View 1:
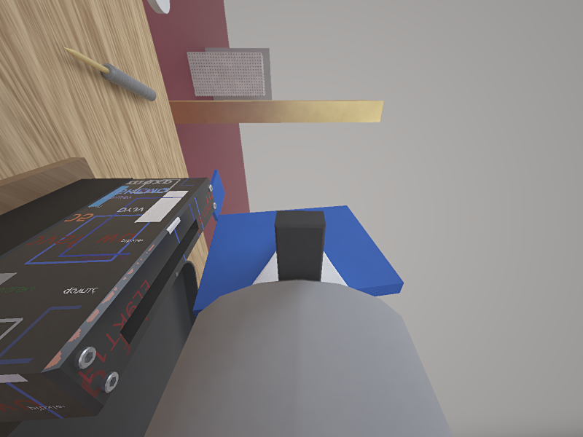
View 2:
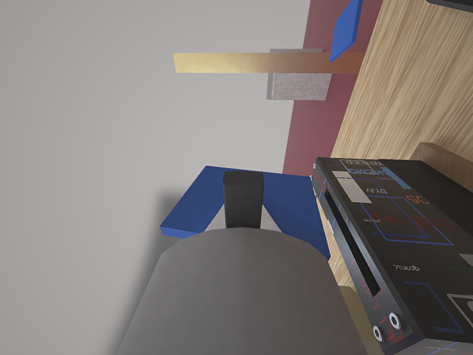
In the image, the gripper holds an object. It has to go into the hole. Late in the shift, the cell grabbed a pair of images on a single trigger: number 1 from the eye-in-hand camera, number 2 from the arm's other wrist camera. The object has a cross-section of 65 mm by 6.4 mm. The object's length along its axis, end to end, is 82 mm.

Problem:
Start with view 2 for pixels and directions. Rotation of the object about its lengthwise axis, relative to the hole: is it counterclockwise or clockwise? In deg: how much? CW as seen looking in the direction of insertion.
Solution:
1° counterclockwise

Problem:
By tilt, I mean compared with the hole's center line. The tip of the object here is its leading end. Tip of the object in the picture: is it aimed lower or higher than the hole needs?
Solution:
lower

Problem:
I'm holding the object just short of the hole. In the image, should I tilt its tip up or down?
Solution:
Up

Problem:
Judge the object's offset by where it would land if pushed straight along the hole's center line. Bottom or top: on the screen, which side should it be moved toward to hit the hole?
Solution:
bottom

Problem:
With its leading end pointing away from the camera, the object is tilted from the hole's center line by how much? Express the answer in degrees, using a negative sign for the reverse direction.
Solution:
-4

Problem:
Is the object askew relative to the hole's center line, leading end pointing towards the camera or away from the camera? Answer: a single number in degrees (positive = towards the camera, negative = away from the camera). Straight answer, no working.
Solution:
4

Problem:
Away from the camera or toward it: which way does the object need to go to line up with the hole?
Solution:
toward

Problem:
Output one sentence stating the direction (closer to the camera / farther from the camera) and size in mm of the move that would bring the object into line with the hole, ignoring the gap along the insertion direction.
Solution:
Move it 3.9 mm closer to the camera.
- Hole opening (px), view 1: x=171, y=264
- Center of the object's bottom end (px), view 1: x=210, y=255
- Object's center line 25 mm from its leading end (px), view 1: x=262, y=250
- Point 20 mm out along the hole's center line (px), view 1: x=218, y=262
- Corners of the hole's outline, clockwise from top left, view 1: x=196, y=218, x=198, y=228, x=129, y=344, x=119, y=332
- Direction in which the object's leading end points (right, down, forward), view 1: [-0.99, 0.08, -0.14]
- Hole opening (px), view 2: x=343, y=228
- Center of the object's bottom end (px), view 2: x=316, y=210
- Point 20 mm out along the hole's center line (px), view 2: x=307, y=225
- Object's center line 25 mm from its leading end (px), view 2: x=274, y=204
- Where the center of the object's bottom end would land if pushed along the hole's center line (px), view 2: x=339, y=211
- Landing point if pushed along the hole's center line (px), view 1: x=182, y=256

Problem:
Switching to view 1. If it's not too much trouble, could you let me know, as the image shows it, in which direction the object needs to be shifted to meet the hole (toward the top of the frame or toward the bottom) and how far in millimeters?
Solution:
Toward the bottom of the frame, 3.4 mm

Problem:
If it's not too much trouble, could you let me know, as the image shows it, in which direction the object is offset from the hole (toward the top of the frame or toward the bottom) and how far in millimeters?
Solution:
Toward the top of the frame, 3.4 mm

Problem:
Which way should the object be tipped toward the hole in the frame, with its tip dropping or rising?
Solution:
rising

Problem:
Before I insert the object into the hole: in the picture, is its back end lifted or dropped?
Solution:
Lifted
